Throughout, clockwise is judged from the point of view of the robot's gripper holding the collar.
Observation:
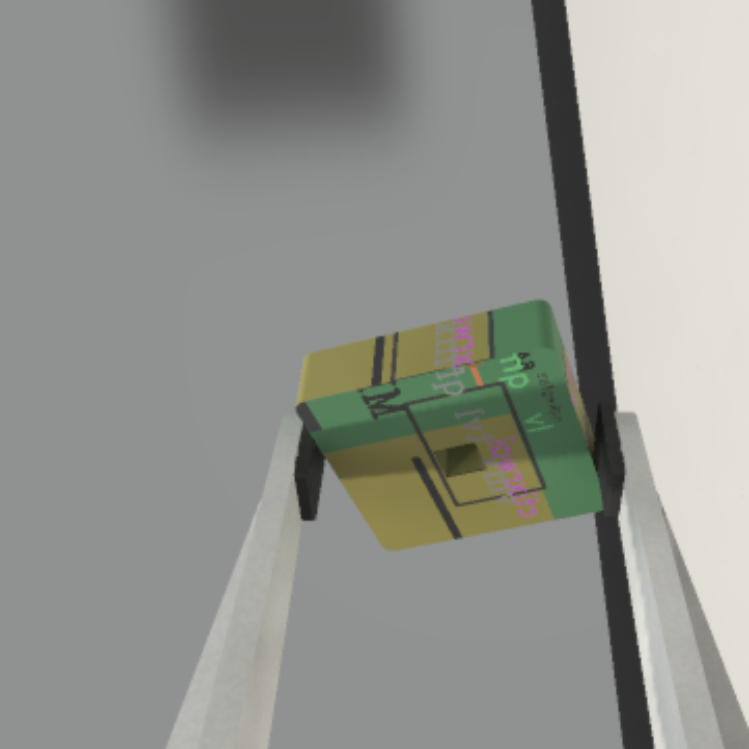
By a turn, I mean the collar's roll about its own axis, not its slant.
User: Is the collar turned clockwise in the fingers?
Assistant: no
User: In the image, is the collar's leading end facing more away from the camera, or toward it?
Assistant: away
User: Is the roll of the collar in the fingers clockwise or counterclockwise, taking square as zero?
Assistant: counterclockwise
